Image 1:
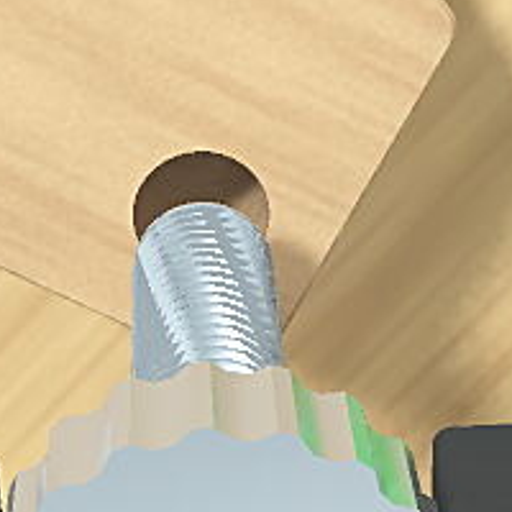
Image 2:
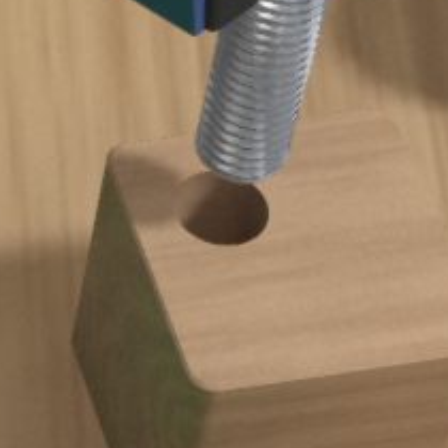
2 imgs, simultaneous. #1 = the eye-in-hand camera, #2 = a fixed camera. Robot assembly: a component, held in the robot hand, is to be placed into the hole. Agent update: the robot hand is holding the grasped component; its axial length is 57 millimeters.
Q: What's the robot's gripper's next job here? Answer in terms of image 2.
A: Shift the component 0.6 mm left. Then slide it straight in.

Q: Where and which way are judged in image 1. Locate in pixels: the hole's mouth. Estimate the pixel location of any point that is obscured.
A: x=201, y=215

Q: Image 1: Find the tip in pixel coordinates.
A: x=202, y=263

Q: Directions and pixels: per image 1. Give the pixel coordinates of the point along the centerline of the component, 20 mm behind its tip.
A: x=208, y=367

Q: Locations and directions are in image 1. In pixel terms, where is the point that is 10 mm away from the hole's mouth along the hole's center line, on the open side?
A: x=203, y=259

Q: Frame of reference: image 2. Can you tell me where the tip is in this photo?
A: x=240, y=149

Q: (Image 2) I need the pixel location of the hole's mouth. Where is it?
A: x=220, y=208

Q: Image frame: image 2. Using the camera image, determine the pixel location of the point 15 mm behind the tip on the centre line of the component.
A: x=258, y=72

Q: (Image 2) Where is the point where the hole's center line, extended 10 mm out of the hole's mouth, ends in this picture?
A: x=232, y=159

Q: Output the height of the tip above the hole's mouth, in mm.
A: 12.5

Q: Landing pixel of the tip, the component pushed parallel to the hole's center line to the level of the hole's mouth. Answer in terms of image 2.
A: x=225, y=211

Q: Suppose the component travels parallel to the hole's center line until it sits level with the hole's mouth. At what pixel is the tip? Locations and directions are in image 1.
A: x=199, y=208
